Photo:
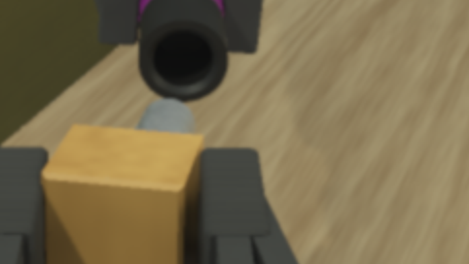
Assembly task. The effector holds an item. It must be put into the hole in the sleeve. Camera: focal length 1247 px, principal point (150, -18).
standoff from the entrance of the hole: 0.0192 m
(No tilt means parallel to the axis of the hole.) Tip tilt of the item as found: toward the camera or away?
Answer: As found, the tip is tilted 6° away from the camera.
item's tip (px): (168, 123)
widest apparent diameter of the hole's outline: 61 px
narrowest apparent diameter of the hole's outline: 55 px
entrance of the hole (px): (183, 61)
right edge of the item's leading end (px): (195, 124)
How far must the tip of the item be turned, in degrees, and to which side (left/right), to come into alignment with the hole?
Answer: 10 degrees, left
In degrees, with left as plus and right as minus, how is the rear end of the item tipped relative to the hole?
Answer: +10°
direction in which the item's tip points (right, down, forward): [0.19, -0.26, 0.95]
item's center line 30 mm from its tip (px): (119, 228)
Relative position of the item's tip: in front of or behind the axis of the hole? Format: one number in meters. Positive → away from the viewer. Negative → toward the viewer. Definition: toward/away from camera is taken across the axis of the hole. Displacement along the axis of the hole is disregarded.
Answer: -0.0003
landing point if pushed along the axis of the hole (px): (168, 60)
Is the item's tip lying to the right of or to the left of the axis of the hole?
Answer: left
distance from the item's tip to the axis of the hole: 0.0022 m
